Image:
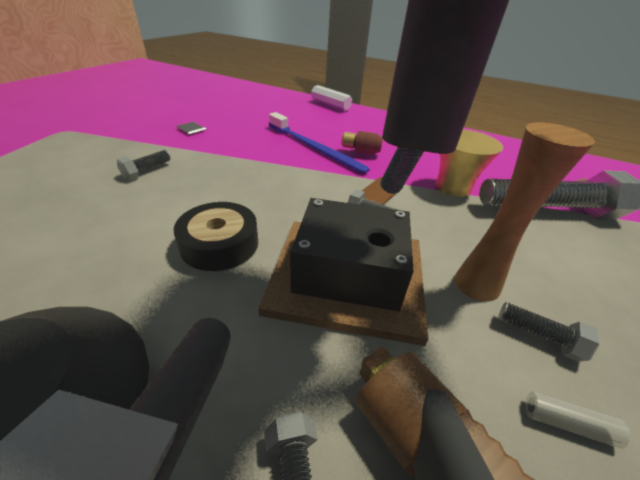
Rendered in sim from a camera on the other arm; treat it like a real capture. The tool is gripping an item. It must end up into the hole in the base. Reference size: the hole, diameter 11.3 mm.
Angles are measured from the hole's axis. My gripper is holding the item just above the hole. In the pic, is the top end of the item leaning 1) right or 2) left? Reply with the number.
1

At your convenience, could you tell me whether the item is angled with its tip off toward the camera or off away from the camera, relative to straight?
Away

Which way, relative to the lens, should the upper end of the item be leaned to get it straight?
Away from the lens

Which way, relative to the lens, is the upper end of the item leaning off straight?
Toward the lens
